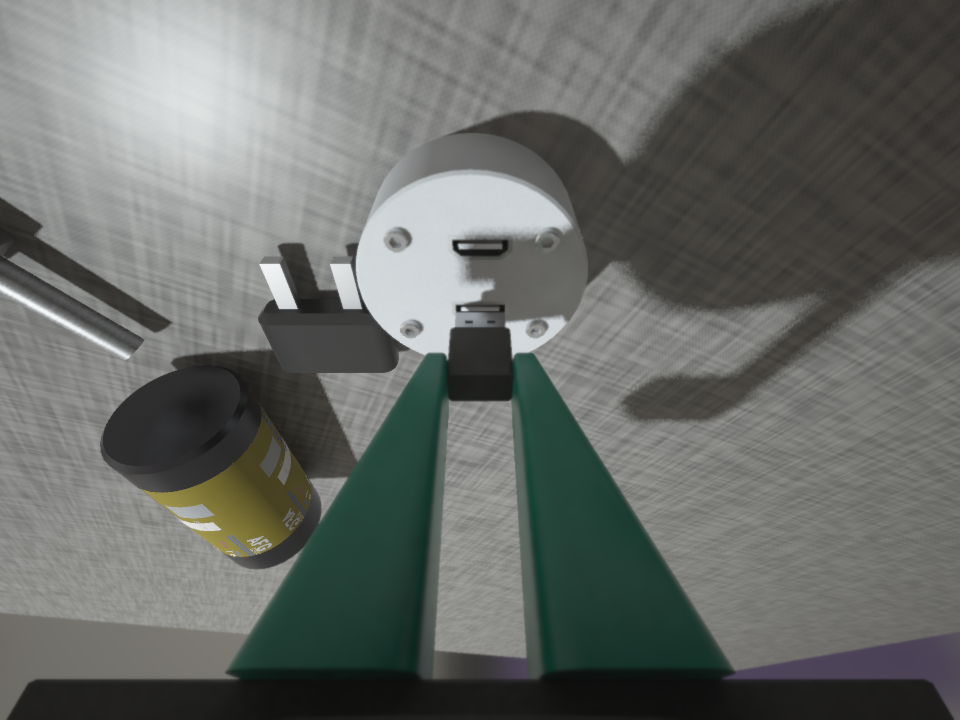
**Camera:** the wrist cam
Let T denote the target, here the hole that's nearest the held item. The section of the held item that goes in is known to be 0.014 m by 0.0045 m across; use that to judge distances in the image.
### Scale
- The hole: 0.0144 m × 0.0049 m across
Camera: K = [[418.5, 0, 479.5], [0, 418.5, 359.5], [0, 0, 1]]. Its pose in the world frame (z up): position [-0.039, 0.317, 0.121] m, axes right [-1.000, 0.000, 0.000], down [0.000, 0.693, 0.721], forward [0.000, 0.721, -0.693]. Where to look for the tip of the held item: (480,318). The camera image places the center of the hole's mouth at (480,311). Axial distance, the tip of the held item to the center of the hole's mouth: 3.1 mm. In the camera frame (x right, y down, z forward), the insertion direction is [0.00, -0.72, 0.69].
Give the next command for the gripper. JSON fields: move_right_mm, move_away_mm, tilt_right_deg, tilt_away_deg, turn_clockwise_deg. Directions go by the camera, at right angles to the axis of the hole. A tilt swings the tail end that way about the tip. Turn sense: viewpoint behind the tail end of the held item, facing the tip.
{"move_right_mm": 0.0, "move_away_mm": -0.1, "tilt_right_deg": 0, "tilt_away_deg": 0, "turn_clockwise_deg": 0}
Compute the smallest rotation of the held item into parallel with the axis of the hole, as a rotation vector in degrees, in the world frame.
[0, 0, 0]
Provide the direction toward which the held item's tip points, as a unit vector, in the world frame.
[0.00, 0.00, -1.00]
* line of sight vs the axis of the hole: 39°
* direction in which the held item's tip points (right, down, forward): [0.00, -0.72, 0.69]
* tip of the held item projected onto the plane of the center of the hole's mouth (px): (480,311)
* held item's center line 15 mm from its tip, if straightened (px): (480,355)
